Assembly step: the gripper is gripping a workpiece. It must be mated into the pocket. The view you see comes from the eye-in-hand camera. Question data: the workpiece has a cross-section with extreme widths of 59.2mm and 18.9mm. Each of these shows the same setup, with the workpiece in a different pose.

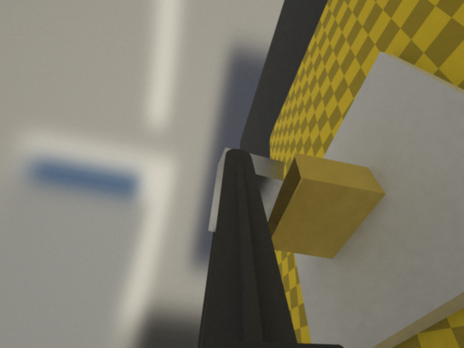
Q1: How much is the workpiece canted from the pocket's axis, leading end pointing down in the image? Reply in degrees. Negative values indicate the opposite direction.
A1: 4
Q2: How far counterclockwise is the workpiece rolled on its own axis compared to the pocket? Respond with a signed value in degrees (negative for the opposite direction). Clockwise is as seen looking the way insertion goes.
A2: -1
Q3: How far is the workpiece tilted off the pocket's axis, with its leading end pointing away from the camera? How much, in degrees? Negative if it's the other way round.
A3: -9
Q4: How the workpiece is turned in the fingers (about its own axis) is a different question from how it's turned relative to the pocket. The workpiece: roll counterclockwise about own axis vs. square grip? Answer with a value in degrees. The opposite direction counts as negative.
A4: 0
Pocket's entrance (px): [280, 203]
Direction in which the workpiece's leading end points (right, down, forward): [0.97, 0.24, -0.06]

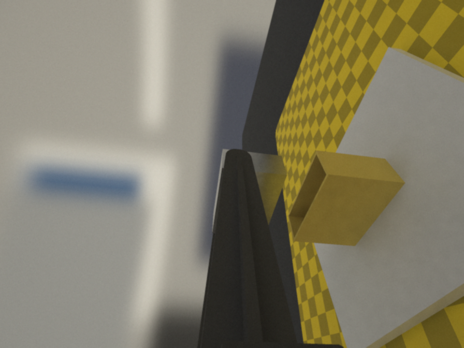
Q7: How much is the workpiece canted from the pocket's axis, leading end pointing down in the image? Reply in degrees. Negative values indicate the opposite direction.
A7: 0
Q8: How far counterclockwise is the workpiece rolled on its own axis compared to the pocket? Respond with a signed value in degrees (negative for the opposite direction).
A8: 0
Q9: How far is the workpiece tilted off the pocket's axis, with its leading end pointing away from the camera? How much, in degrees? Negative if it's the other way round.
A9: -1
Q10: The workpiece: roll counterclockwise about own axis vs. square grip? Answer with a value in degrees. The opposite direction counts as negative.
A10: 0
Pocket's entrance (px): [304, 198]
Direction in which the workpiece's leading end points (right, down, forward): [0.99, 0.11, 0.09]

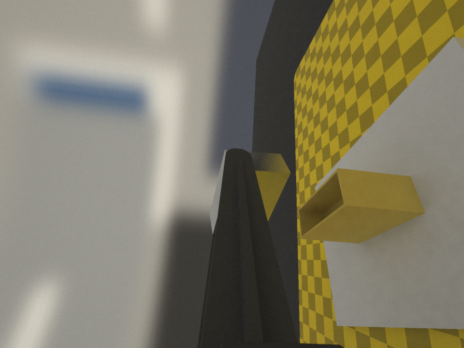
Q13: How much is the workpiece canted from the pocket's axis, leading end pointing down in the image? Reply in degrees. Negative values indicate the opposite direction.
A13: -4
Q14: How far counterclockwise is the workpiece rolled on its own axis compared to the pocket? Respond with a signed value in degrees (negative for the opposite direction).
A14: 19
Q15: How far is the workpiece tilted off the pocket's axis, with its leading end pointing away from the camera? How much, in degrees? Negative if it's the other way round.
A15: 9
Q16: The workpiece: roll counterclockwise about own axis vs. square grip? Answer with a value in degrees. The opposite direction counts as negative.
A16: 0
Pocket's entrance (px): [317, 207]
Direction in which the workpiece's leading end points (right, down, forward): [0.96, 0.05, 0.27]

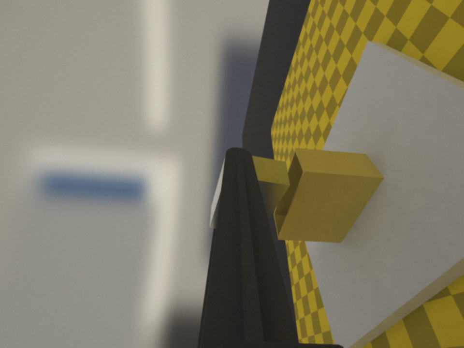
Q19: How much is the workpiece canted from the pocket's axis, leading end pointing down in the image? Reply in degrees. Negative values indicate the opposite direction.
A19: 4
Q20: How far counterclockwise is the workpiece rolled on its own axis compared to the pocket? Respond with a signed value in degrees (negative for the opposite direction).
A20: -9
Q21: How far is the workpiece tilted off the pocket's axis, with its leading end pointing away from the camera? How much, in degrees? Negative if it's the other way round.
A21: 4
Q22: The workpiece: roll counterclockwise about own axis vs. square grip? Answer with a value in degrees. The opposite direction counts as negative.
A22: -9
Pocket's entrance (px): [286, 196]
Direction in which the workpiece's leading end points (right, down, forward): [0.98, 0.16, 0.15]

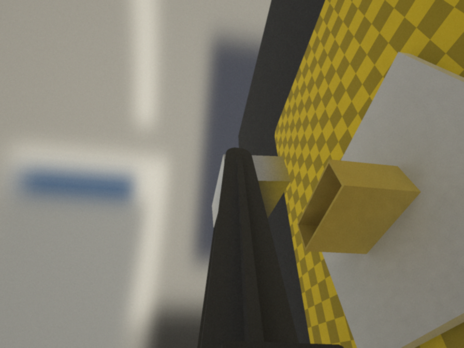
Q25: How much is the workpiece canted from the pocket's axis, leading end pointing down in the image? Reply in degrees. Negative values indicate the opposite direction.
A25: -4
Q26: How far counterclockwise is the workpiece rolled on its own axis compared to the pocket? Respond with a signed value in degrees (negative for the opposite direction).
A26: -12
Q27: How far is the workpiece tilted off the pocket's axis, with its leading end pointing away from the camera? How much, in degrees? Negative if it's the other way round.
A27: 4
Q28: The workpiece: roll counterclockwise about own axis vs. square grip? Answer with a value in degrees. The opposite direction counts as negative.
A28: -12
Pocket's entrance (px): [316, 208]
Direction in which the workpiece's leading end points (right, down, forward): [0.98, 0.02, 0.21]

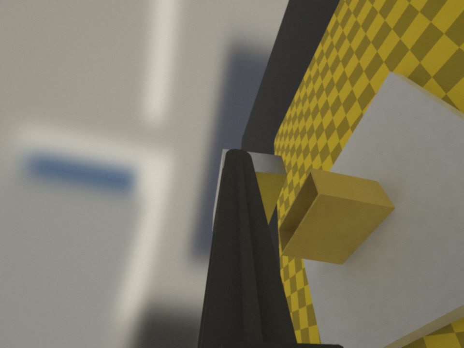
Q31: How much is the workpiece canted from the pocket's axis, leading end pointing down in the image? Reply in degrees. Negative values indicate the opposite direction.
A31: -5
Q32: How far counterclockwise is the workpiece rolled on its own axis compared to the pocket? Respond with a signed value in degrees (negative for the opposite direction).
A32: 0
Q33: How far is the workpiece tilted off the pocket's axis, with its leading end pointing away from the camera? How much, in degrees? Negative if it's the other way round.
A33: -1
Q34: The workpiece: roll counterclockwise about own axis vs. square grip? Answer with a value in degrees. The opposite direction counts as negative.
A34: 0
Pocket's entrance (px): [295, 214]
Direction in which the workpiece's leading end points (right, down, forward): [0.99, 0.10, 0.10]

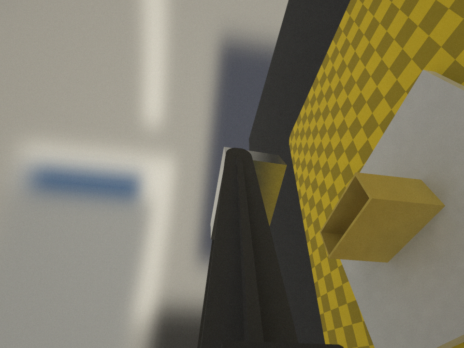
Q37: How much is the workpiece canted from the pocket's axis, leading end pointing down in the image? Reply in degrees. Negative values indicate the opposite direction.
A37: 1
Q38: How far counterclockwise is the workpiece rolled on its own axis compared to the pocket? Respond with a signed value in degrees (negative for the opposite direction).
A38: 17
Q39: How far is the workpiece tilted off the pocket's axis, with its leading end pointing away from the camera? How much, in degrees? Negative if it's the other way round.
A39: 3
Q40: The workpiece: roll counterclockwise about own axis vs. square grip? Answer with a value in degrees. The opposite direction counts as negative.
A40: 17
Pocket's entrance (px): [341, 218]
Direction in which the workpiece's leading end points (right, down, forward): [0.98, 0.13, 0.15]

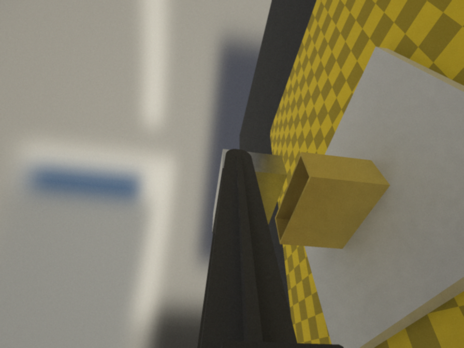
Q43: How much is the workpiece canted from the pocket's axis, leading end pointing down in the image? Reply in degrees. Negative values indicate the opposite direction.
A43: 0
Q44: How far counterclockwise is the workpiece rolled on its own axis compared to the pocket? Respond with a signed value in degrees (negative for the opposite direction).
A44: 0
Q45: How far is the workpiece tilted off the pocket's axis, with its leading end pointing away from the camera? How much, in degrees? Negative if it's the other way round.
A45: 0
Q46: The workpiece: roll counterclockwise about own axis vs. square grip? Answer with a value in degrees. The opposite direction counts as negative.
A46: 0
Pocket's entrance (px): [289, 201]
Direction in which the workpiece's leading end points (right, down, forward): [0.99, 0.10, 0.10]
